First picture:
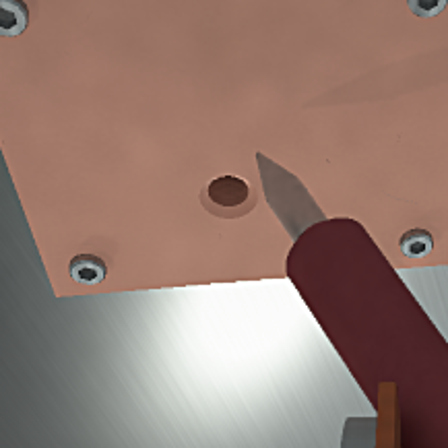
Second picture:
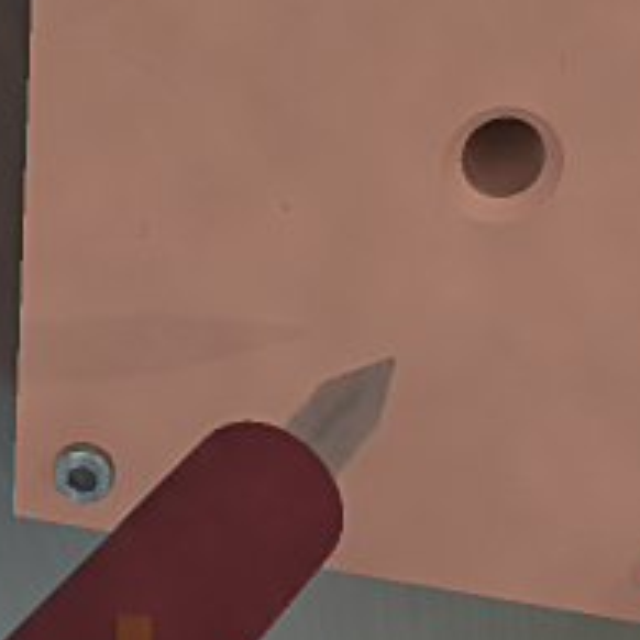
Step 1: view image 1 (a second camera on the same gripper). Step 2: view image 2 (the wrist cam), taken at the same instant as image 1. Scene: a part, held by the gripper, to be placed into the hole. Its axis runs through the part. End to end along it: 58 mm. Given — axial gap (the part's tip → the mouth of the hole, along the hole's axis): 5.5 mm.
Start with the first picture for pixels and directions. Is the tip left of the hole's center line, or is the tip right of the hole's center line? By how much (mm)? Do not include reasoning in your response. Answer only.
4.1 mm right

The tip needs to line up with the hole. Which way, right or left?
left
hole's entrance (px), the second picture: (502, 166)
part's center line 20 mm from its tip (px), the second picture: (252, 513)
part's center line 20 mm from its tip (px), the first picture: (333, 263)

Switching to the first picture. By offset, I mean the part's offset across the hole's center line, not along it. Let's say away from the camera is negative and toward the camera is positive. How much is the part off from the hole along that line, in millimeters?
+11.6 mm

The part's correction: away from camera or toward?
Away from the camera.
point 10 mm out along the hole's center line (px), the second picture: (498, 244)

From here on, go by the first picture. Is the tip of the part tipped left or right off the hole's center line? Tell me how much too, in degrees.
20.4° left

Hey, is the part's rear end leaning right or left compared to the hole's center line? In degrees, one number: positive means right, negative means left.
+20.4
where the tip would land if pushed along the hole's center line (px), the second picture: (397, 317)
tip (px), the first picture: (258, 154)
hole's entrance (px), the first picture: (228, 197)
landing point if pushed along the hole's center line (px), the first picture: (254, 123)
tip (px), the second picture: (391, 361)

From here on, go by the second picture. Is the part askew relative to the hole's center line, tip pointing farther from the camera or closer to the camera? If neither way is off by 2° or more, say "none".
farther

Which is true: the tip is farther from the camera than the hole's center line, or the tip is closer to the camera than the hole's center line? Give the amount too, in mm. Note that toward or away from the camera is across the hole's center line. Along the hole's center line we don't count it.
10.8 mm farther

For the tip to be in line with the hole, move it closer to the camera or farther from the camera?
closer
